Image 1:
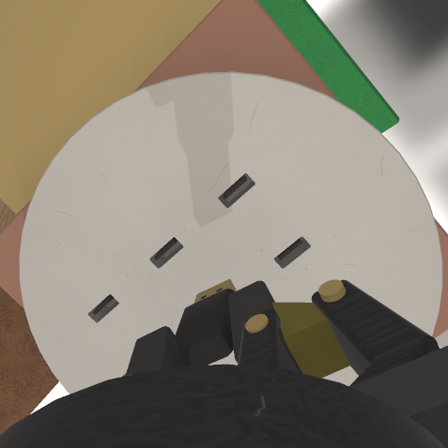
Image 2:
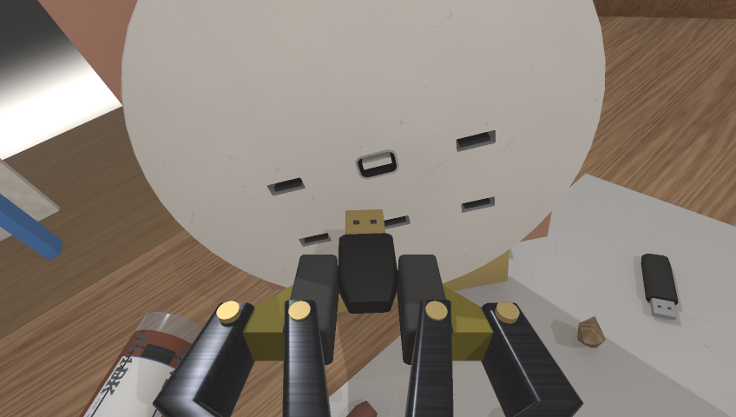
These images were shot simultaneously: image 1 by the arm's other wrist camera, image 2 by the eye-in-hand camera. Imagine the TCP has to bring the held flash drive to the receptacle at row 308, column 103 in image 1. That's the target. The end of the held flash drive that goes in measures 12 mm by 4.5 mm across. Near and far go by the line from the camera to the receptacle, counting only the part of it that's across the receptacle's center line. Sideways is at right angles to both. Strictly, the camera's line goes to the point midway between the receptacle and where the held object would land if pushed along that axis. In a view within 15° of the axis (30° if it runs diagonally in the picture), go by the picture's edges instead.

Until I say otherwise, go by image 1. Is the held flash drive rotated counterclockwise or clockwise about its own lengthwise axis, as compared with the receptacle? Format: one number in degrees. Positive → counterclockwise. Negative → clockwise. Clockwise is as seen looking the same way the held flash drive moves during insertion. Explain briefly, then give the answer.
Across its tip, its midline runs from (199, 299) to (233, 284)
Matched to the receptacle, that would run from (202, 303) to (230, 280)
So it's rolled about 14° clockwise
So: -14

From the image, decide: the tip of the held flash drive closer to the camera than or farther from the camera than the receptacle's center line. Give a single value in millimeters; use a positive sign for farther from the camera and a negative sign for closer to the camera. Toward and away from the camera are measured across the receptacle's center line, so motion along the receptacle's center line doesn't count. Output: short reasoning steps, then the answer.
Image 1: tip at (216, 292), receptacle at (103, 308)
Image 2: tip at (364, 214), receptacle at (478, 204)
Let g be the gap along the axis, d the offset away from image 1's camera, and s the offset to the right in image 1
s ≈ 31.3 mm
In image 1 it looks -23.7 mm out along the axis: 0.56 g + 0.81 d - 0.17 s = -23.7
In image 2 it looks -11.3 mm out along the axis: 0.72 g - 0.06 d - 0.69 s = -11.3
Solving: g = 11.7 mm, d = -30.8 mm
So: -30.8

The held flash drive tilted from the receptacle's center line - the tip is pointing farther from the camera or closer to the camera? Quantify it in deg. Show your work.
If it were straight, the held flash drive would be seen about 25° from end-on
It's seen about 24° from end-on
Its tail end leans 25 - 24 = 1° closer to the camera, so its tip points farther from the camera
So: Farther, 1°

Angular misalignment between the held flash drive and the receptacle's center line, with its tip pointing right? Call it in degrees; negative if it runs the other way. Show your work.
Tip at (216, 292)
30 mm back along its center line: (206, 344)
If it were straight, that would be at (208, 347)
The difference has a component of 2.7 px left
At about 4.29 px/mm, that's 2.7 / 4.29 = 0.6 mm
Its tail end leans asin(0.6 / 30) = 1° that way, so its tip points right
So: 1
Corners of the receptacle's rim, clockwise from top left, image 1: (87, 314), (110, 293), (119, 303), (96, 323)
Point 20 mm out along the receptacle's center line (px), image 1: (79, 339)
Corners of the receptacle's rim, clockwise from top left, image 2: (461, 203), (494, 196), (494, 205), (461, 212)
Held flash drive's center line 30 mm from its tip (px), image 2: (368, 295)
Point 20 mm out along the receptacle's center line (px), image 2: (496, 244)
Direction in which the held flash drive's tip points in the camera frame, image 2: [-0.05, -0.69, 0.73]
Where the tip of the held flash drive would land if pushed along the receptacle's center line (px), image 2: (362, 191)
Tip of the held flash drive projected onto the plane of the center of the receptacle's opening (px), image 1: (218, 277)
